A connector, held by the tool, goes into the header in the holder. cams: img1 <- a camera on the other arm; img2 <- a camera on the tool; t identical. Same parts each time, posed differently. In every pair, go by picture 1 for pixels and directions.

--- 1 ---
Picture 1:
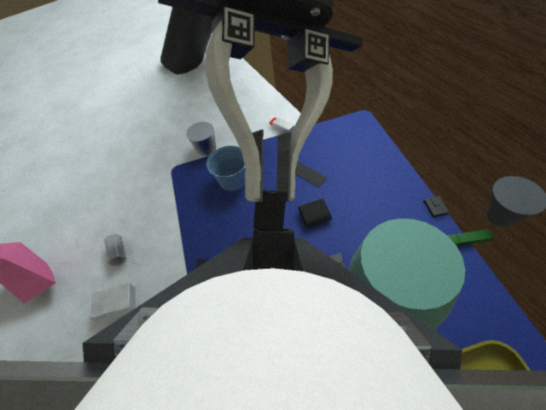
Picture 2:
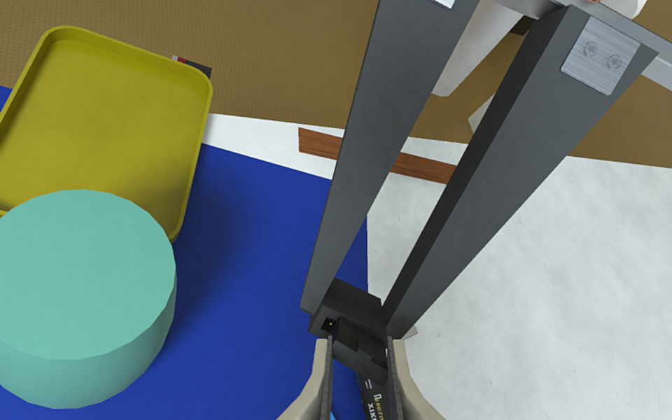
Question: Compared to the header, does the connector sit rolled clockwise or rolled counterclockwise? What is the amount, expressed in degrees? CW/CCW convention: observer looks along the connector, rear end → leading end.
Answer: clockwise, 4.3 degrees
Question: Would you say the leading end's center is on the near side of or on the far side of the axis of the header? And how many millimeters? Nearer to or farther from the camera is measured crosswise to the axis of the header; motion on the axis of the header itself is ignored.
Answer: near side, 2.0 mm
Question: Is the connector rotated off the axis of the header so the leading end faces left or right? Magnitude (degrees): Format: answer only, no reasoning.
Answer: left, 4.1 degrees
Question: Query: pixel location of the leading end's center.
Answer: [268, 228]
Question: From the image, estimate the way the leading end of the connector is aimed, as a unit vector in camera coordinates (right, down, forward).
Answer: [-0.09, 0.98, 0.20]

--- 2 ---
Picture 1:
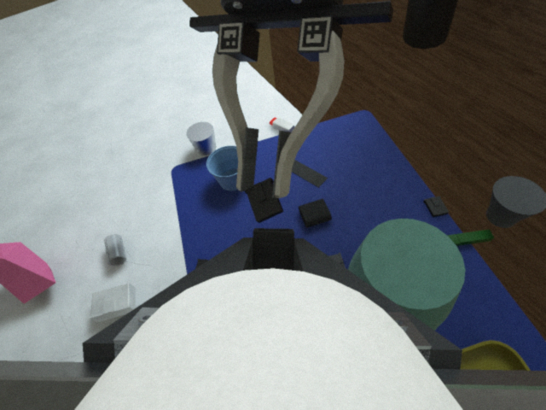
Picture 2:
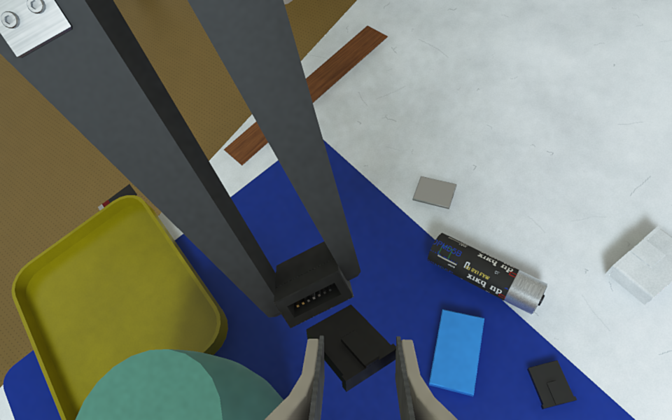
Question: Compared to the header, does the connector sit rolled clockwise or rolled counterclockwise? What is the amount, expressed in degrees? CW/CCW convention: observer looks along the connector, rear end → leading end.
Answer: clockwise, 18.4 degrees
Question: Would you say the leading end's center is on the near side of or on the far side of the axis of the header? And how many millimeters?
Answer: far side, 5.2 mm
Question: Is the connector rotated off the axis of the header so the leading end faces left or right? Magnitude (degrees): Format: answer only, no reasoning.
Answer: right, 19.9 degrees
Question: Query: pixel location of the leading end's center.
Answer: [270, 217]
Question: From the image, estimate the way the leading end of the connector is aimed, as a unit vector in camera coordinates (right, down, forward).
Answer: [0.33, 0.89, -0.33]

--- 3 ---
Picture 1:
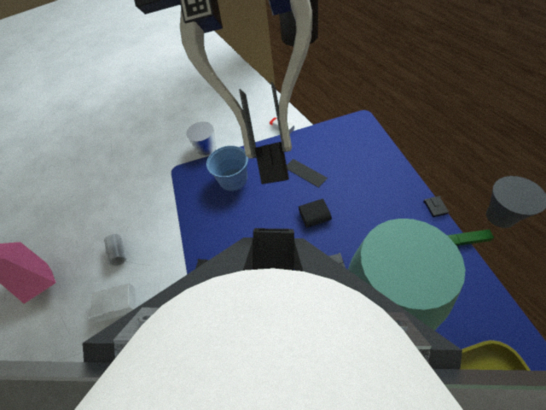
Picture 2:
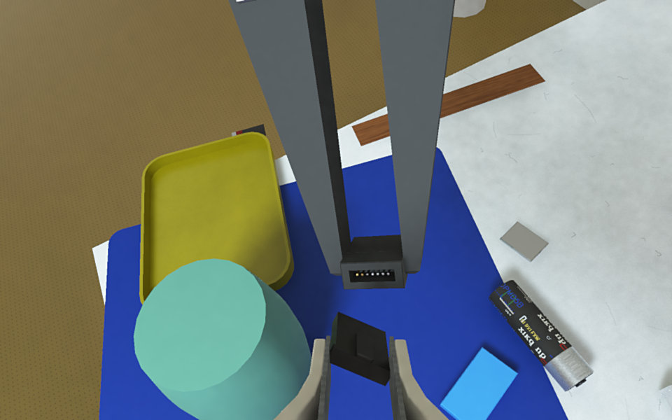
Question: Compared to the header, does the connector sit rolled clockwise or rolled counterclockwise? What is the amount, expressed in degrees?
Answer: clockwise, 32.4 degrees
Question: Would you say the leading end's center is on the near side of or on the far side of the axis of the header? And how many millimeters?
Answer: far side, 5.0 mm
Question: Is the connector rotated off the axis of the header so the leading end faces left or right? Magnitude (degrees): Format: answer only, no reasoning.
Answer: right, 11.5 degrees
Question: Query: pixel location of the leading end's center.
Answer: [275, 182]
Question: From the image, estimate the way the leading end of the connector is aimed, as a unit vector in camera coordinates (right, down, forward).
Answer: [0.18, 0.98, 0.11]
